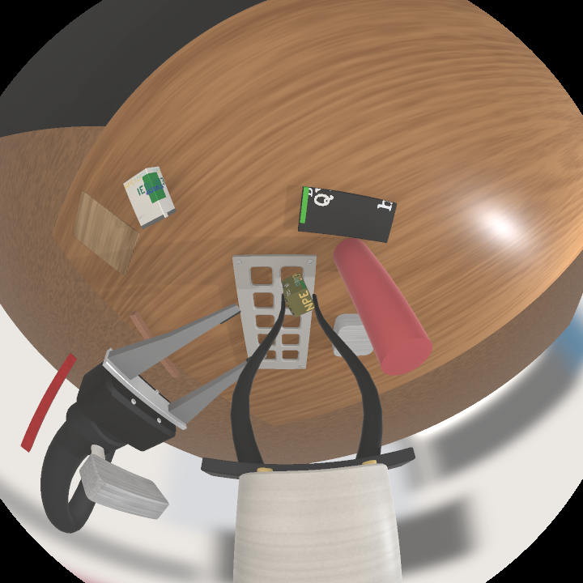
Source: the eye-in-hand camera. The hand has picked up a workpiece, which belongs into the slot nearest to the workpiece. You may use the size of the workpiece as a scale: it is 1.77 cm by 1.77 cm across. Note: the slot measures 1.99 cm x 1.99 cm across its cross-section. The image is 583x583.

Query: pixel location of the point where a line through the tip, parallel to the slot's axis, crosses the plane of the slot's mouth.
(294, 277)
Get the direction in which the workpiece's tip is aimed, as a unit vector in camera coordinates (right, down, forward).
[-0.07, -0.40, 0.92]
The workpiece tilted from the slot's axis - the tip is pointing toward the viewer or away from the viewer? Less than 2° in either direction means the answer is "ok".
away
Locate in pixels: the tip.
(294, 284)
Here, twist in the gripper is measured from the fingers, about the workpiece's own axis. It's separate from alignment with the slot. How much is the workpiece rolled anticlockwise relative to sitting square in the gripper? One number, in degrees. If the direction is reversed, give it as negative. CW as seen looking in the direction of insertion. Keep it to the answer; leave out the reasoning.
+25
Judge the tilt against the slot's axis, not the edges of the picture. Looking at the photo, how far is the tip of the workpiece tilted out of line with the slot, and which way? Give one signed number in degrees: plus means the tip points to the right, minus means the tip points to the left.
-5°
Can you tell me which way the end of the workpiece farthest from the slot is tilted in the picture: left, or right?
Right
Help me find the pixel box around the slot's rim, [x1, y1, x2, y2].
[280, 267, 303, 286]
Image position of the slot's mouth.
(291, 277)
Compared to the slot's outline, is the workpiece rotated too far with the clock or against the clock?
against
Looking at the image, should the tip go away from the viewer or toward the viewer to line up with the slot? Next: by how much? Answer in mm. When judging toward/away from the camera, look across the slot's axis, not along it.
0.4 mm toward
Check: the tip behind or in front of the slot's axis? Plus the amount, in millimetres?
0.4 mm behind
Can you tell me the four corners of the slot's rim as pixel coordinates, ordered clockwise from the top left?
(280, 267), (303, 267), (302, 286), (281, 286)
